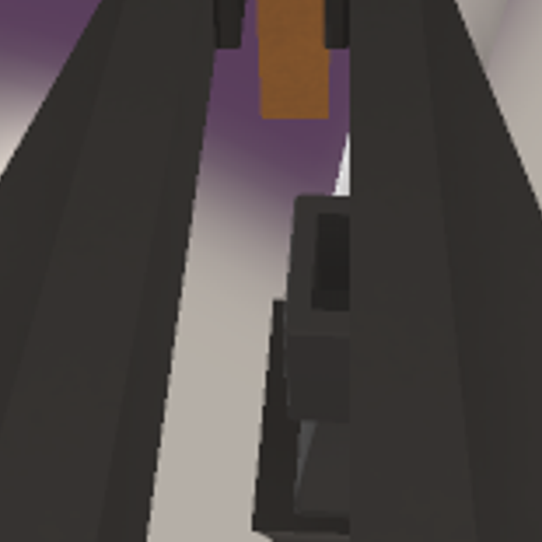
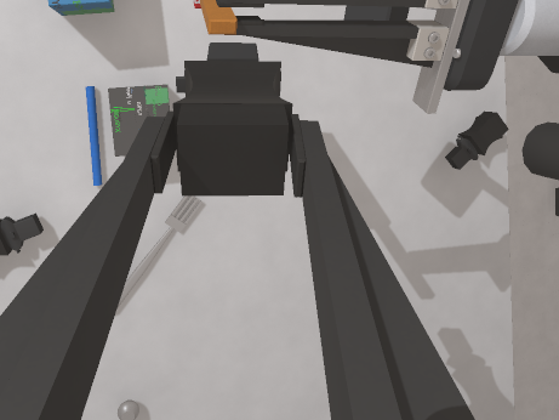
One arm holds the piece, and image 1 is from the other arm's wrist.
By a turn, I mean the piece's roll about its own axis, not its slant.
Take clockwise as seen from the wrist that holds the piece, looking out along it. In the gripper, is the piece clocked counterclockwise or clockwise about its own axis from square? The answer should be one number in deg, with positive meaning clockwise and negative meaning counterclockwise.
0
